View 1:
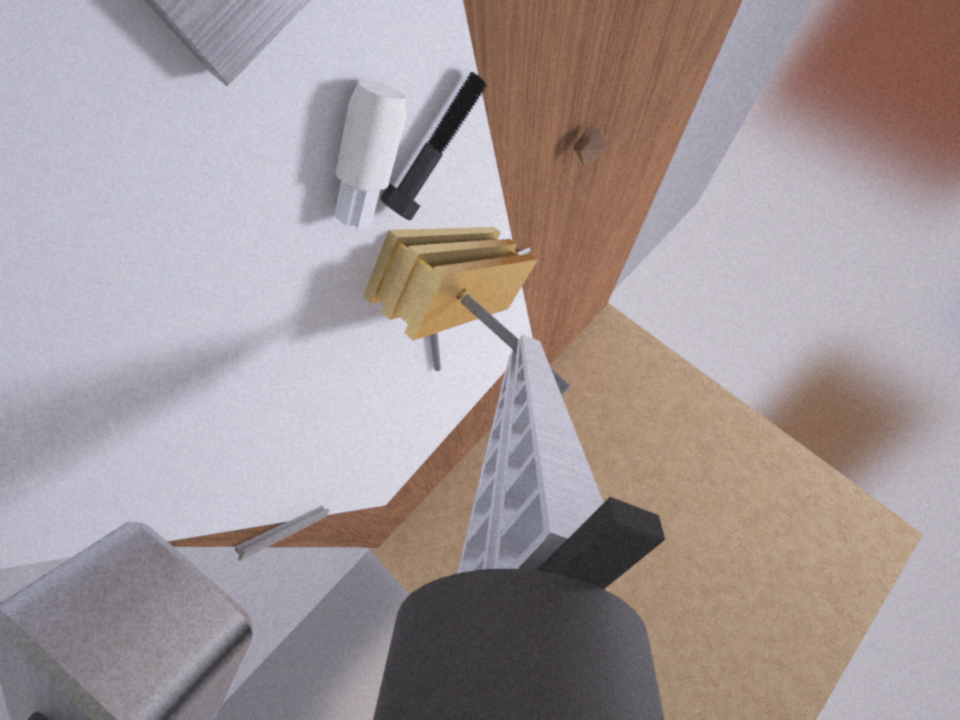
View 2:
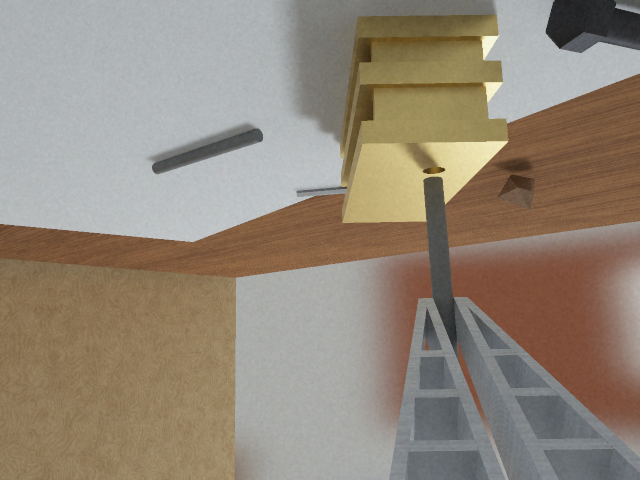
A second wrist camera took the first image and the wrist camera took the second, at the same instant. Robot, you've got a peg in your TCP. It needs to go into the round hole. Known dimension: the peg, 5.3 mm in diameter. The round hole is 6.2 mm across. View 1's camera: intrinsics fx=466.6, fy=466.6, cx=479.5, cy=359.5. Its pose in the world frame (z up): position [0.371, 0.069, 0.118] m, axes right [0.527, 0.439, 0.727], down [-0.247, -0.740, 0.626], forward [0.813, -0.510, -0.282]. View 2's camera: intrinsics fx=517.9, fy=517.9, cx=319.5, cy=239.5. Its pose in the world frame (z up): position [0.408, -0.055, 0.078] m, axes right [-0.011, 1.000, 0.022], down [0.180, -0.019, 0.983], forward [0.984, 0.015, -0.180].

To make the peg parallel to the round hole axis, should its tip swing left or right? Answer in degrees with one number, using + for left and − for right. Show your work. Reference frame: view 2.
Tip at x=432, y=180
30 mm back along its center line: x=441, y=287
If it were straight, that would be at x=439, y=288
The difference has a component of 2.2 px right
At about 3.89 px/mm, that's 2.2 / 3.89 = 0.6 mm
Its tail end leans asin(0.6 / 30) = 1° that way, so its tip points left
Answer: -1
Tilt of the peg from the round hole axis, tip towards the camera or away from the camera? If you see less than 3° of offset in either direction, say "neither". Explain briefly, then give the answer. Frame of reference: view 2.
If it were straight, the peg would be seen about 74° from end-on
It's seen about 69° from end-on
Its tail end leans 74 - 69 = 5° towards the camera, so its tip points away from the camera
Answer: Away
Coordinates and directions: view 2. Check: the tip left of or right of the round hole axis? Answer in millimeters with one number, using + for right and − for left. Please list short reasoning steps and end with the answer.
Tip at x=432, y=180, round hole at x=434, y=170
Gap along the axis ≈ 2.8 mm
Pushed straight in, it lands at x=432, y=170
Its miss has a component of 1.7 px left
Scale that way ≈ 3.69 px/mm
Offset = 1.7 / 3.69 = 0.5 mm
Answer: -0.5
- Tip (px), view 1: x=464, y=298
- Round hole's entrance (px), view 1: x=461, y=293
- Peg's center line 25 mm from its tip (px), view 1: x=503, y=333
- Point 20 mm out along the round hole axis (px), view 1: x=493, y=320
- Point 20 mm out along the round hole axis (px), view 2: x=438, y=241
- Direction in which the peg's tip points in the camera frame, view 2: [-0.02, -0.96, 0.26]
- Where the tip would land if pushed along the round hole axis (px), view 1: x=460, y=295
